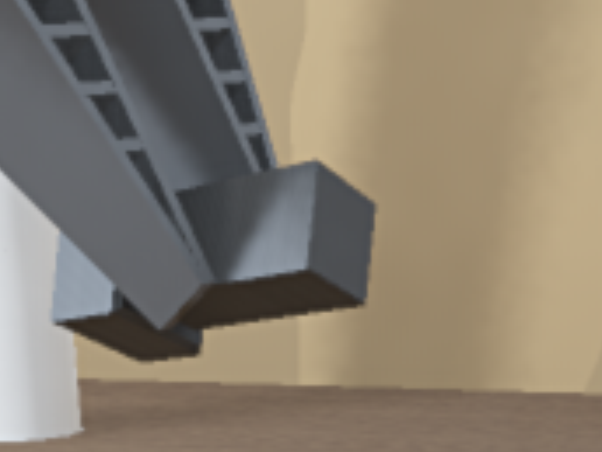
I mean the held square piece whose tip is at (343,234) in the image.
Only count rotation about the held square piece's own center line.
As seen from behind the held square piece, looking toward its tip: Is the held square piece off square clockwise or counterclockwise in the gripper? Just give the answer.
counterclockwise
